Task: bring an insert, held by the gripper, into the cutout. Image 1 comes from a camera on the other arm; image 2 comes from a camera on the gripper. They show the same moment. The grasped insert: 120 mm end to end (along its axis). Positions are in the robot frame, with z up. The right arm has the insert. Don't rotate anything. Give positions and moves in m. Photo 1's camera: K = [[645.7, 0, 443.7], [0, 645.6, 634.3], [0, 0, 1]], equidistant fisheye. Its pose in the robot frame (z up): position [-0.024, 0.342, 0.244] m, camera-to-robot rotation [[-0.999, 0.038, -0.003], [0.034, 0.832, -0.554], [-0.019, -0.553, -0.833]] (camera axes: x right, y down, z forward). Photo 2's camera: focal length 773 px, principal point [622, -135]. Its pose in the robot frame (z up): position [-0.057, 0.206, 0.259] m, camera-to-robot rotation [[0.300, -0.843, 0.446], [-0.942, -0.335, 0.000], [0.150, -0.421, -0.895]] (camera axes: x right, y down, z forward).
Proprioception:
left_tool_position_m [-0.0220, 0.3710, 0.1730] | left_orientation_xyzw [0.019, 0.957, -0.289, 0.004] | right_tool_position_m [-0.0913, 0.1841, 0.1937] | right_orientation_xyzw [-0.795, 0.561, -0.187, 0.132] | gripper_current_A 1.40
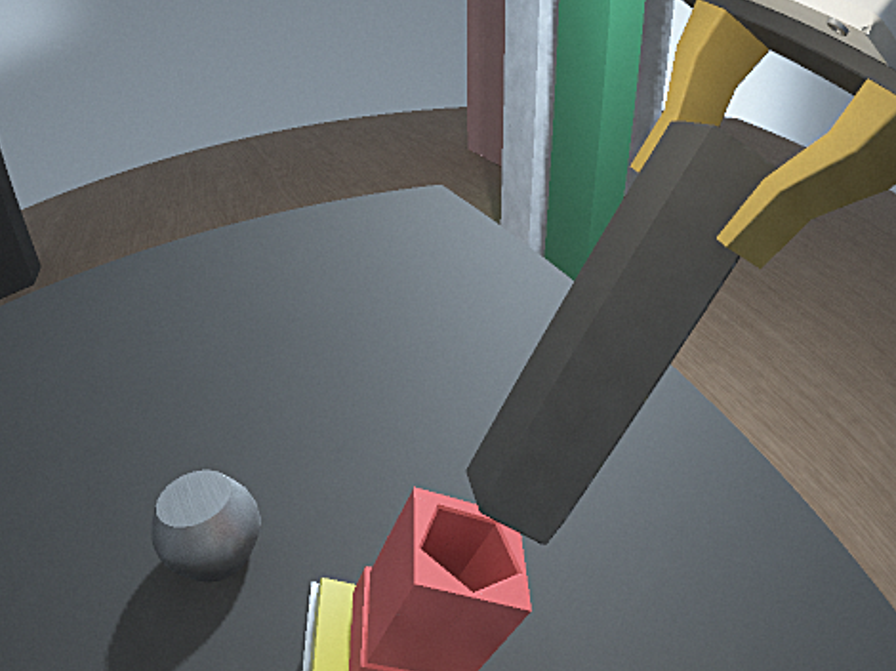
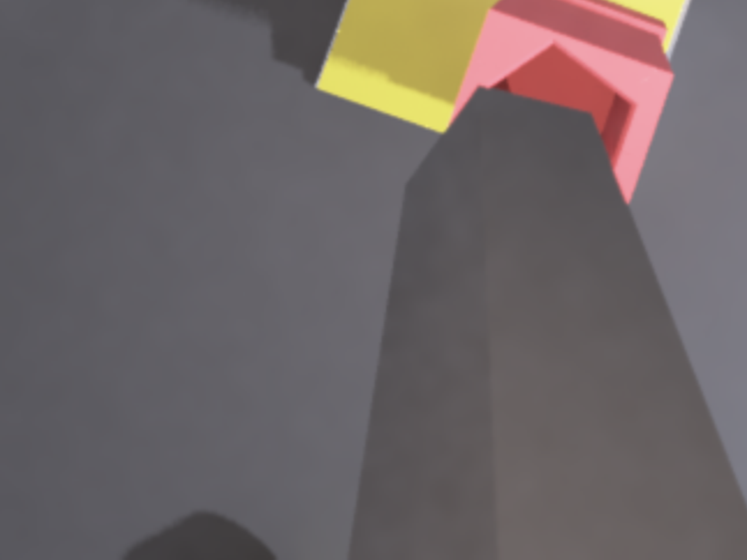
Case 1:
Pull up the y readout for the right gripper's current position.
0.1841
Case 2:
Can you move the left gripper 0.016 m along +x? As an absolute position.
[-0.0060, 0.3710, 0.1730]
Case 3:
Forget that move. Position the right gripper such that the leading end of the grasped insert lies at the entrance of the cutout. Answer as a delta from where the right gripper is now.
[0.0119, -0.0050, -0.0228]
